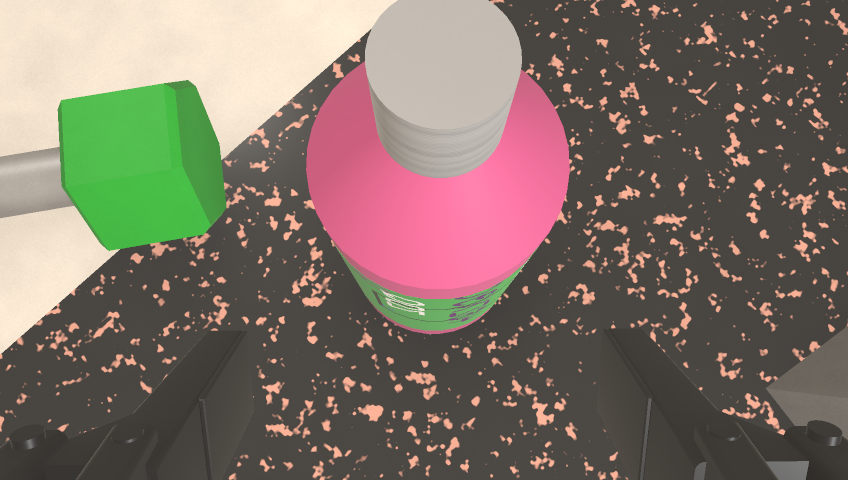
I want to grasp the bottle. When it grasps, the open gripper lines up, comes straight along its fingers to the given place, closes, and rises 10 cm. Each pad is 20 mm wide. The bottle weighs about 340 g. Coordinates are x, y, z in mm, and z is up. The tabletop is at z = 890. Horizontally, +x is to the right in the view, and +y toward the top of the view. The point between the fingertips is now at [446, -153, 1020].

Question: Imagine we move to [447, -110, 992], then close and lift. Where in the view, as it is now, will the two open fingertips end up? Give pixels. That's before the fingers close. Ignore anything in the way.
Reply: [290, 219] and [567, 217]

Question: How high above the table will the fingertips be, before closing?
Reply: 102 mm

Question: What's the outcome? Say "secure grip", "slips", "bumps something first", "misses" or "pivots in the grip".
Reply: secure grip
